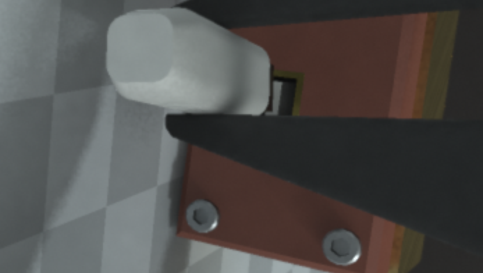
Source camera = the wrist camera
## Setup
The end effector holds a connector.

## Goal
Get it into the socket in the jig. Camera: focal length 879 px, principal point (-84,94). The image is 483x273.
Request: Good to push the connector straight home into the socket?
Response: No. Swing the connector's rear end 5.1 deg down in the image and 2.8 deg away from the camera, pivoting on its tip. Twist it 7.6 deg clockwise, as seen from its rear end. Move the connector 2 mm down in the image. Then slide it straight in.

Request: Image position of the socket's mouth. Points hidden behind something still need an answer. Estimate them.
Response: (271,98)

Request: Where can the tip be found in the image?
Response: (251,88)

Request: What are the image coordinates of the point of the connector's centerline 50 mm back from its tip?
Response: (147,51)

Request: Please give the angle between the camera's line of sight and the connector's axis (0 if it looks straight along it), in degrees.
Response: 15.3 deg

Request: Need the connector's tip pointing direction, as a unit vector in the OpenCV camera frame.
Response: [0.57, 0.09, 0.81]

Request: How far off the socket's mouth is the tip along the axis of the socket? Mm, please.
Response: 10 mm

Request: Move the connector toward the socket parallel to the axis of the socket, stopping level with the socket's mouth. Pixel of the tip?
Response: (269,89)

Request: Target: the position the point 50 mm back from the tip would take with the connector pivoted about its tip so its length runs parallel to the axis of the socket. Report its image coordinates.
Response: (128,86)
